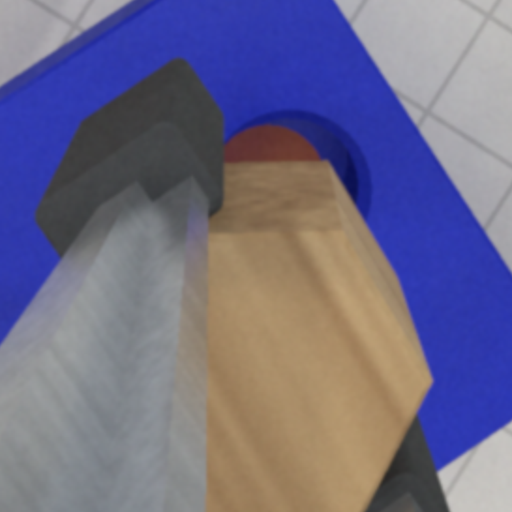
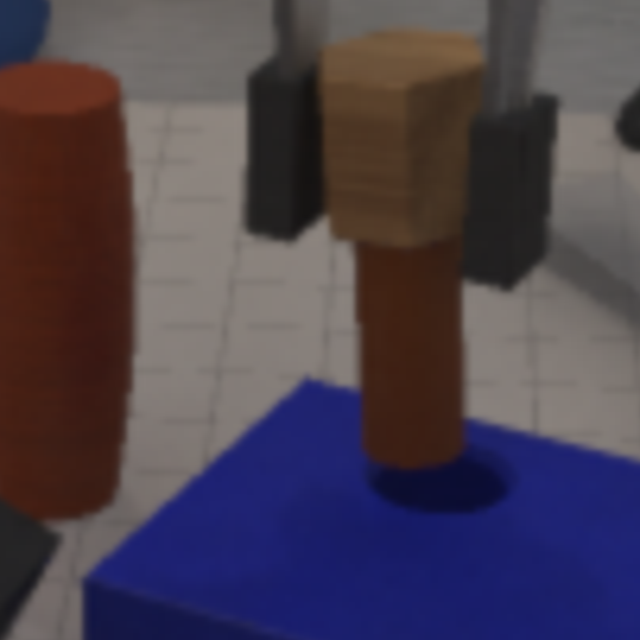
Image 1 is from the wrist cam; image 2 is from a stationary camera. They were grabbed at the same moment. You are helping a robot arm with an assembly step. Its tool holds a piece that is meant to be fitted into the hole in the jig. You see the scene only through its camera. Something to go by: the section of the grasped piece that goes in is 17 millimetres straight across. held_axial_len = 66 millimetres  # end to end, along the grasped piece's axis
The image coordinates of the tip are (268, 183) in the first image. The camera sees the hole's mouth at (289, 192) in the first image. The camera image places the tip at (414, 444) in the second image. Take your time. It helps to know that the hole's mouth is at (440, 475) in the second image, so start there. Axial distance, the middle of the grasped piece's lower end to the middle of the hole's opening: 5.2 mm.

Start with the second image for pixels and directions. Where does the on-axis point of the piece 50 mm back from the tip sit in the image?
(403, 154)

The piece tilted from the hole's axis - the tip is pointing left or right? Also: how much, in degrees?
Right, 5.1°

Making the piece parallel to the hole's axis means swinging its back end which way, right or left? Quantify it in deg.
Right, 5.1°

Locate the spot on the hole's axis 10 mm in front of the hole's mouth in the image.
(444, 421)

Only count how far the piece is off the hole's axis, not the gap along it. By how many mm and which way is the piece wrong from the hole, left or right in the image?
4.6 mm left

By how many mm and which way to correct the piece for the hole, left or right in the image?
4.6 mm right

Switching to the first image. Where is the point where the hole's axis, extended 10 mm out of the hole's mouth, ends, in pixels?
(294, 216)

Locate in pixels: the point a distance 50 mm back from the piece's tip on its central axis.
(263, 313)

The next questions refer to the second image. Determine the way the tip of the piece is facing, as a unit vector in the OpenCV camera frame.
[0.11, 0.86, 0.50]

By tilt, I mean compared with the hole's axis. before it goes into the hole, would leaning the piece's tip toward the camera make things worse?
yes

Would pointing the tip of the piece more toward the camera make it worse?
Yes

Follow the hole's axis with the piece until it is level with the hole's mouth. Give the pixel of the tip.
(412, 472)

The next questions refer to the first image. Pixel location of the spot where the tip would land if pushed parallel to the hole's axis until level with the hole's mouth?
(266, 172)

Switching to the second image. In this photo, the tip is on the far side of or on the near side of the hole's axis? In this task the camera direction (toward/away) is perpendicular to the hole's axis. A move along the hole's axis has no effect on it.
Far side

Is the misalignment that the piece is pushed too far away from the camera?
Yes

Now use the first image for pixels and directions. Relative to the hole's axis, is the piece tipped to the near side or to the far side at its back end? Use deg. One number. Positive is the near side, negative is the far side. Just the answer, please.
5.2

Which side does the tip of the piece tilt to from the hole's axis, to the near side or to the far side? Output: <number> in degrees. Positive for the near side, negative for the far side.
-5.2
